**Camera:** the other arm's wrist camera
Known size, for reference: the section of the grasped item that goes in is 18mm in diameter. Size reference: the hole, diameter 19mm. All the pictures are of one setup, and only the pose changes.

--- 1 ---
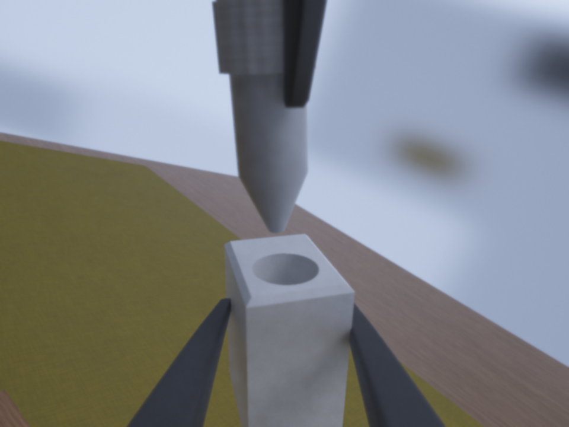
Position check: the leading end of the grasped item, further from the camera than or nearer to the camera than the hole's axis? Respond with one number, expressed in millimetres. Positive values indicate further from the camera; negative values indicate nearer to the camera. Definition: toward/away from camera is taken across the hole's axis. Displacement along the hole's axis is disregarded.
-0.5
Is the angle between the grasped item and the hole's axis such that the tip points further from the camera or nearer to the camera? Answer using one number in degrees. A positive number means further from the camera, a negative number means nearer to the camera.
2
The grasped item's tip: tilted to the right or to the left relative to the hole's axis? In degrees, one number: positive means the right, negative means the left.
3

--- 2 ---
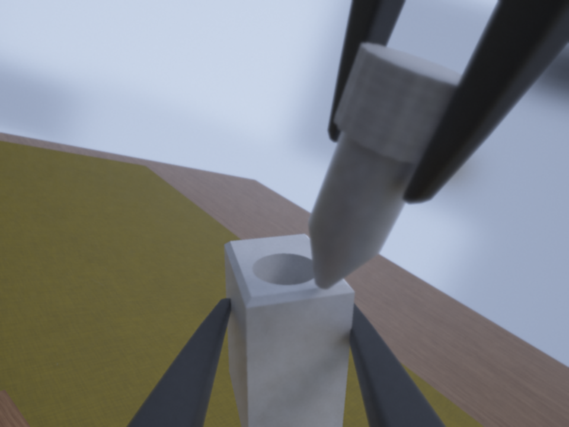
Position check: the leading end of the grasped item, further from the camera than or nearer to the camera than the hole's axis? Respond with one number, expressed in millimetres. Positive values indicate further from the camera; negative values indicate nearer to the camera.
-11.7
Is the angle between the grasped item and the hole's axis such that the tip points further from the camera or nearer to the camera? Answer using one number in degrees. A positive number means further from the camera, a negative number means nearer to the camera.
11
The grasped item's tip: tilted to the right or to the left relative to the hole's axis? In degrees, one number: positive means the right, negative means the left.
-15

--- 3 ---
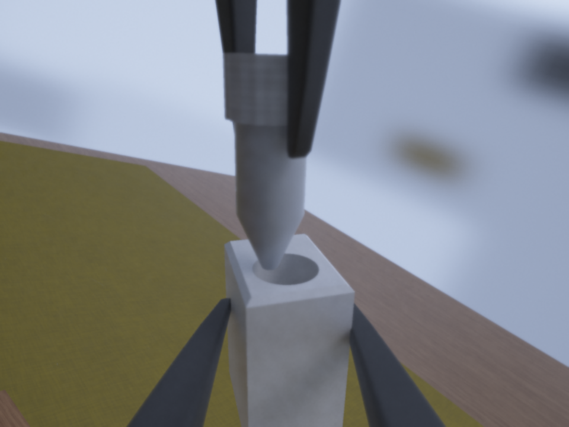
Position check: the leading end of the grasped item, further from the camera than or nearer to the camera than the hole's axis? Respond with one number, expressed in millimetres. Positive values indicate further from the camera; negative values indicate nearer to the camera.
-1.2
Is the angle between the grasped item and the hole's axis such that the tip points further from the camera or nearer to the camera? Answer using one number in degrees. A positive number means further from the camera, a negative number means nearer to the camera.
1
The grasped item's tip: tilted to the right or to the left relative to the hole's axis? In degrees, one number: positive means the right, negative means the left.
0

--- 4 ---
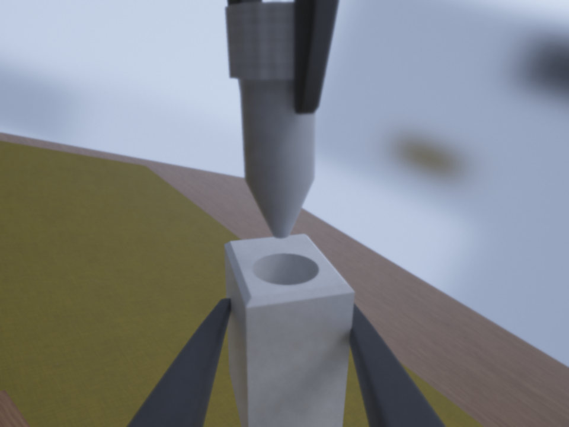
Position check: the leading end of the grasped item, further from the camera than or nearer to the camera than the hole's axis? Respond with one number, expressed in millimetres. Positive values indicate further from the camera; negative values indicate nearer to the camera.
-1.2
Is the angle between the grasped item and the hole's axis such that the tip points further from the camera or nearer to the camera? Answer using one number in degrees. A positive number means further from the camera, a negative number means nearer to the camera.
1
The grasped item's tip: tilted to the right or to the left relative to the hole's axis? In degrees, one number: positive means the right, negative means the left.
2

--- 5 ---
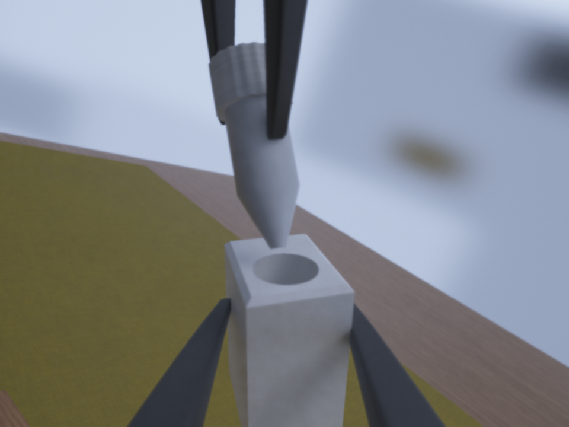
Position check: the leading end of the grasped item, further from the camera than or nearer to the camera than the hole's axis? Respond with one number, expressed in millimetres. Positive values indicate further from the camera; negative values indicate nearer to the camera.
0.6
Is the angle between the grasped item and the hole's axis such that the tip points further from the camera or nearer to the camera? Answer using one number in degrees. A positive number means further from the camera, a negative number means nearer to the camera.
-27
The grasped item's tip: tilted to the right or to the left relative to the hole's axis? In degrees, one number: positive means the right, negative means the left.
11

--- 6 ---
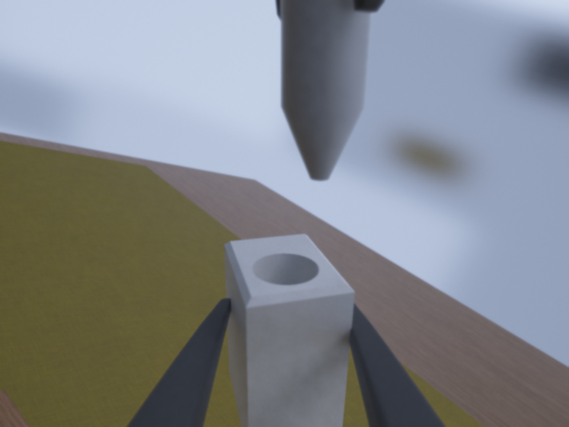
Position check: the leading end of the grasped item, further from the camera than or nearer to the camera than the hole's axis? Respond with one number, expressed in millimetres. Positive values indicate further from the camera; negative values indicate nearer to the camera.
-10.3
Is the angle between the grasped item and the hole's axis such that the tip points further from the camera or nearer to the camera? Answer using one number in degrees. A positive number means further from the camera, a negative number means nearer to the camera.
2
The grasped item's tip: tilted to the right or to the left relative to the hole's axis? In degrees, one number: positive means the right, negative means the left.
1

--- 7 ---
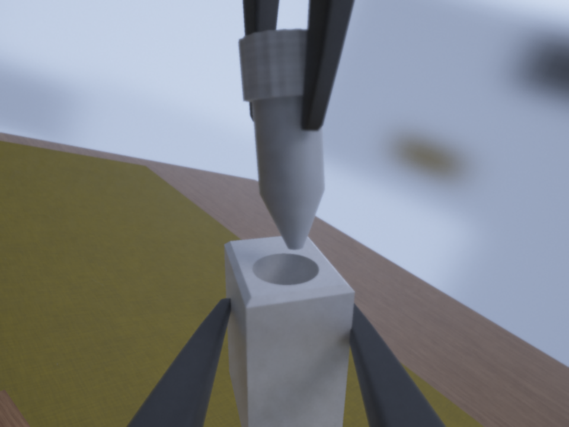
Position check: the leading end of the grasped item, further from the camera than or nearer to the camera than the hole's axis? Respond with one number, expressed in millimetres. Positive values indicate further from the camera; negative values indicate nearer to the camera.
1.9
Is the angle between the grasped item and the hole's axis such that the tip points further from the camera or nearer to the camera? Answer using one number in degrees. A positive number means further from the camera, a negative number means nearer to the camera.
-7
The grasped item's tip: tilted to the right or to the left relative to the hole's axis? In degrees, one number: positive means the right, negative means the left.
5
